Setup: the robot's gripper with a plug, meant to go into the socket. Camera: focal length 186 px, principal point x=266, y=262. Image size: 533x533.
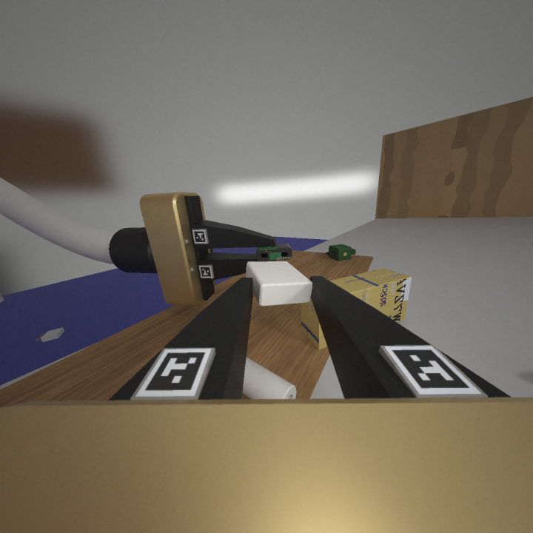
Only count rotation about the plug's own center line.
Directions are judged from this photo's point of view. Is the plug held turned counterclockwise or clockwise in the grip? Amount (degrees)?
Clockwise, 7 degrees
